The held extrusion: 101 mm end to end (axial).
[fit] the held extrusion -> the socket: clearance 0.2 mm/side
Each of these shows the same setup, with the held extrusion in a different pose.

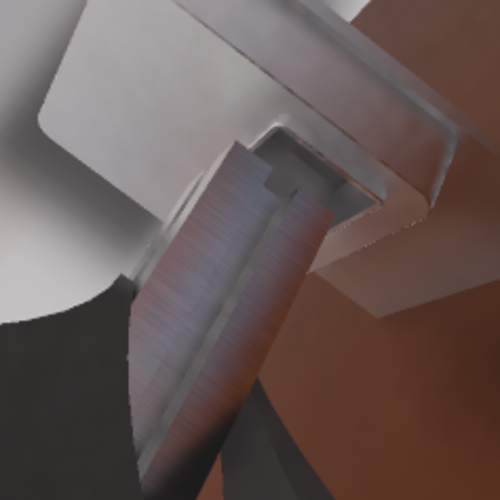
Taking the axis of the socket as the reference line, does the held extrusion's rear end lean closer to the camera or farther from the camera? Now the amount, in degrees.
Farther, 0.2 deg
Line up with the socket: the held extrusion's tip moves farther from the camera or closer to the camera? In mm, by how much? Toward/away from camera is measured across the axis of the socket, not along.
Farther, 1 mm
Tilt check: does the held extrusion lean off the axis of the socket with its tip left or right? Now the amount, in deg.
Left, 0.2 deg
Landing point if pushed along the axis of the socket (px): (272, 172)

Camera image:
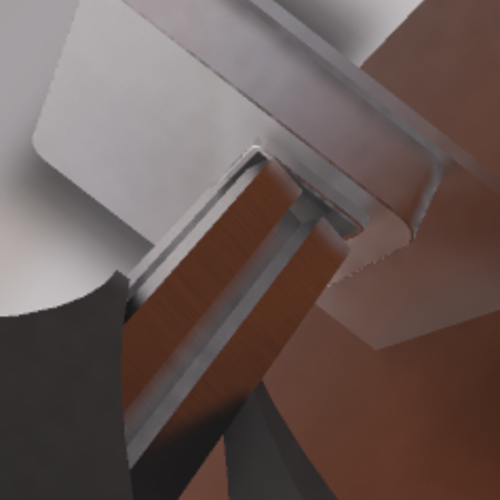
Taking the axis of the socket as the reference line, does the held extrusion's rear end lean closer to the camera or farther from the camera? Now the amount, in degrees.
Closer, 2.5 deg
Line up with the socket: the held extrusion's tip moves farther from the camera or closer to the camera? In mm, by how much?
0 mm
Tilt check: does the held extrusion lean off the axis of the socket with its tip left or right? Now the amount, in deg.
Right, 5.9 deg
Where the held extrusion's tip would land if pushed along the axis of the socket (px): (278, 212)

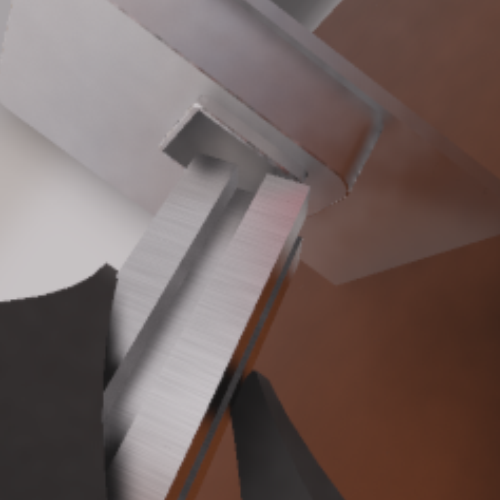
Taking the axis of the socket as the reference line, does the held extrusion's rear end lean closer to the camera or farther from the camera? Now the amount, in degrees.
Closer, 13.9 deg
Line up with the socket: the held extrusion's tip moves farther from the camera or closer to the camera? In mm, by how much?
Closer, 1 mm
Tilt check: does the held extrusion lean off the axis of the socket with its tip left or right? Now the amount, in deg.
Left, 1.8 deg
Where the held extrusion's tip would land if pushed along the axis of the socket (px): (260, 191)

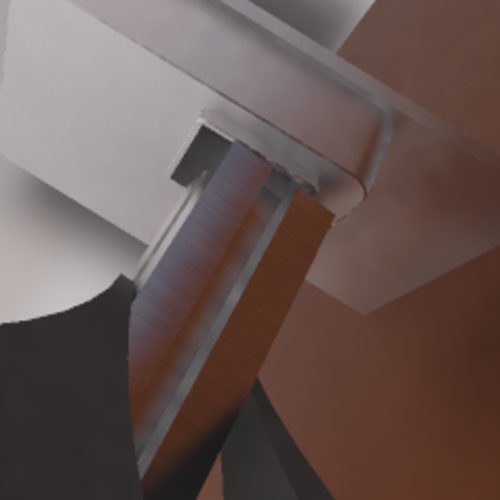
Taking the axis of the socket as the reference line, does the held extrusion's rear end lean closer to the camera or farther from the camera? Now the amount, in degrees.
Closer, 0.2 deg
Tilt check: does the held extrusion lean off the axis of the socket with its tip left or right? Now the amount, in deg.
Right, 2.2 deg
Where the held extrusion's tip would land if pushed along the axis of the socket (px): (259, 195)

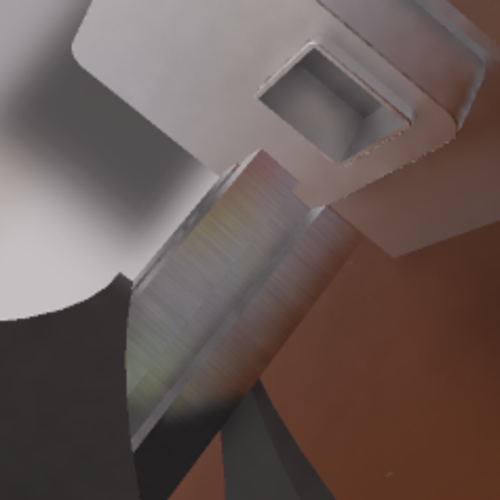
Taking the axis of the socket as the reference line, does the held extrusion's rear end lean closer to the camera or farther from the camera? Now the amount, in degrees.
Farther, 13.7 deg
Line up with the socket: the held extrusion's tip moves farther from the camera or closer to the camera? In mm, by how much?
Farther, 5 mm
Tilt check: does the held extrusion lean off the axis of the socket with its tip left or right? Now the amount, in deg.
Right, 7.2 deg
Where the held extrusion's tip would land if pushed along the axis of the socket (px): (345, 107)

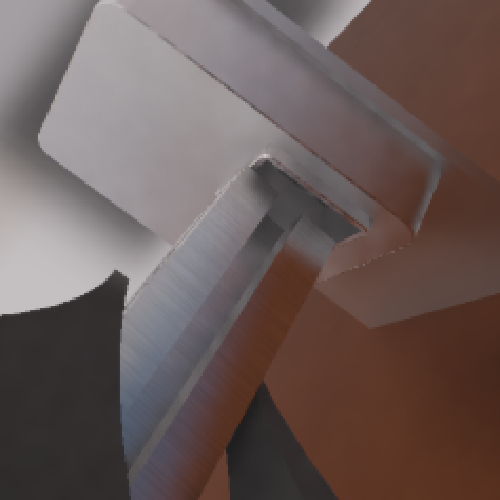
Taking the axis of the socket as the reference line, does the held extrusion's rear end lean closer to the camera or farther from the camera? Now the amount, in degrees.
Closer, 18.5 deg
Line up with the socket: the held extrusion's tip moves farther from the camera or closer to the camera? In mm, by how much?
Closer, 3 mm
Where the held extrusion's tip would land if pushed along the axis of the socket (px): (271, 211)

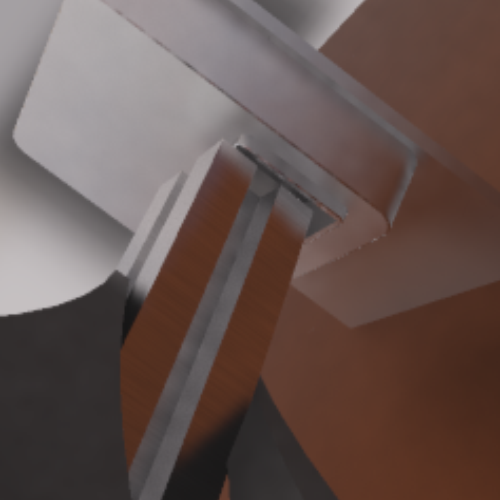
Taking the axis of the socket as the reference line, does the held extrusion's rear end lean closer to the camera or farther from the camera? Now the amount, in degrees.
Closer, 7.6 deg
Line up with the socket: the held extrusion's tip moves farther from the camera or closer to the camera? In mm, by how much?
Farther, 2 mm
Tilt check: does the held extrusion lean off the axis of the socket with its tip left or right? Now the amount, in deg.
Left, 5.8 deg
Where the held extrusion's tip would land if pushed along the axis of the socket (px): (240, 187)
